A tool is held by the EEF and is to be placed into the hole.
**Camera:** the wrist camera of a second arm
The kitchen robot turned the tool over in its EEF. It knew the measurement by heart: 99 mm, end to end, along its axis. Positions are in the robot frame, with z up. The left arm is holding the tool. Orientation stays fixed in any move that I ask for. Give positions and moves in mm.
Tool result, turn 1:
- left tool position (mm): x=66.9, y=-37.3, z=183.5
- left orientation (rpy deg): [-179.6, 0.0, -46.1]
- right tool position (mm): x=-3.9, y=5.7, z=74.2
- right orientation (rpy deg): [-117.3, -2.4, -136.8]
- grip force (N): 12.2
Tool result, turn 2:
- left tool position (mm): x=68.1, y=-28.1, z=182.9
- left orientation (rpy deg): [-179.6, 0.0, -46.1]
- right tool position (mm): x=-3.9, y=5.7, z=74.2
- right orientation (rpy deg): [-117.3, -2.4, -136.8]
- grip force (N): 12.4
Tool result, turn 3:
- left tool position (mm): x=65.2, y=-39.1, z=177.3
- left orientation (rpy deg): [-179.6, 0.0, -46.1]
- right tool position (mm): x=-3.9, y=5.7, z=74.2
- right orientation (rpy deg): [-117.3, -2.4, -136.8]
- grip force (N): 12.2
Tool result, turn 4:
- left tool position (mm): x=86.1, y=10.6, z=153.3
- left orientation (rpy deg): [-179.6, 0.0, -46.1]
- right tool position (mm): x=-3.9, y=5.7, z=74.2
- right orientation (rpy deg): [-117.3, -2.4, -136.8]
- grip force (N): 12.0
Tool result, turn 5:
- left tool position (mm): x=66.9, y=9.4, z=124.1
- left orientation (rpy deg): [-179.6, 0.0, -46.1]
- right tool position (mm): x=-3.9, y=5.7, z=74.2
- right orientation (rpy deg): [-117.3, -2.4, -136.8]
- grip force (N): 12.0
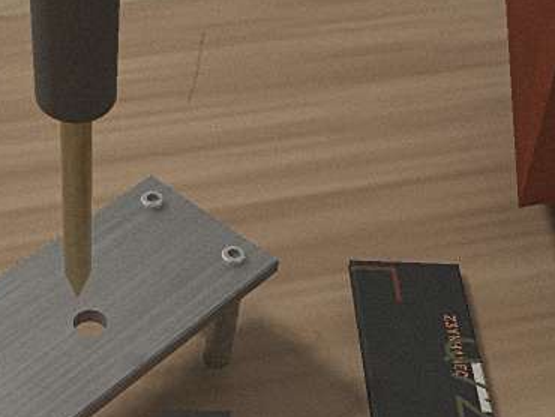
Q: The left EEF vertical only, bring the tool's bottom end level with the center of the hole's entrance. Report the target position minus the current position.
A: x=0.0, y=0.0, z=-9.7

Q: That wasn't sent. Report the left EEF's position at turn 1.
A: x=66.9, y=-37.3, z=183.5
